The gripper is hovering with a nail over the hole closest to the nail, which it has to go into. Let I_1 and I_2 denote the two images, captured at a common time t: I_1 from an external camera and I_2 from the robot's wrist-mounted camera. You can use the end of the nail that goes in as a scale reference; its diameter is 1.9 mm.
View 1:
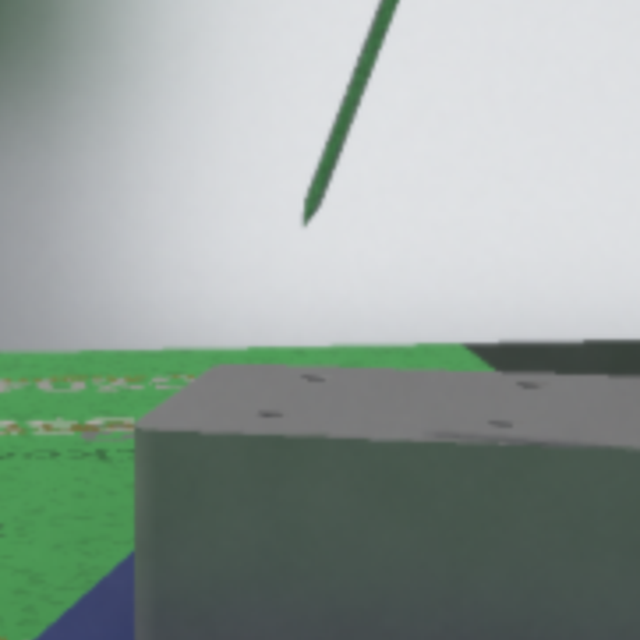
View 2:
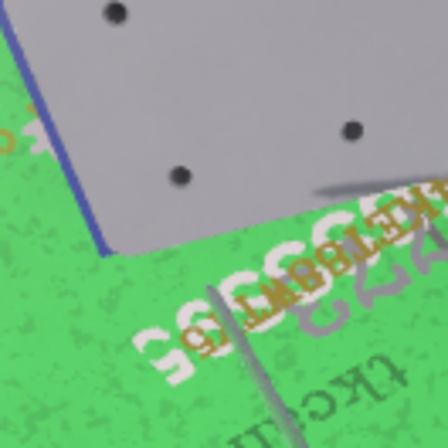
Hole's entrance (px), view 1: (274, 414)
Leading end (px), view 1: (303, 228)
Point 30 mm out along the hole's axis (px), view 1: (276, 130)
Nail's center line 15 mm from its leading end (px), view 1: (355, 90)
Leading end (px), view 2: (206, 284)
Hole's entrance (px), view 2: (181, 177)
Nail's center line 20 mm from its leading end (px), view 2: (254, 369)
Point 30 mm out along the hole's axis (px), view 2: (148, 292)
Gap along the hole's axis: 21 mm
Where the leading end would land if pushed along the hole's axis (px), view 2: (223, 207)
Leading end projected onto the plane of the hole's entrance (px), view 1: (300, 425)

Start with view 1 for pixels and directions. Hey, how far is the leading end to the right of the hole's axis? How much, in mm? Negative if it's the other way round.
3

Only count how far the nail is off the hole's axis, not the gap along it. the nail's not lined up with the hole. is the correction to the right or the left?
to the left

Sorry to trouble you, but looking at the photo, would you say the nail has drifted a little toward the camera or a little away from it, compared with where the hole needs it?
toward

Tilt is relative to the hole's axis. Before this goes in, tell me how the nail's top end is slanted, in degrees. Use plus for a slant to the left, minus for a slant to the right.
-19°

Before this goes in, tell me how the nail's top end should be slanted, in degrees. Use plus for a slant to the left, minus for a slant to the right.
+19°

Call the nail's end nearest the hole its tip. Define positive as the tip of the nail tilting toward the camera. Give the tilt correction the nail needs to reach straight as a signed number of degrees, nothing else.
10

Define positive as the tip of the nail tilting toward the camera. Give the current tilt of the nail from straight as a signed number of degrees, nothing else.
-10
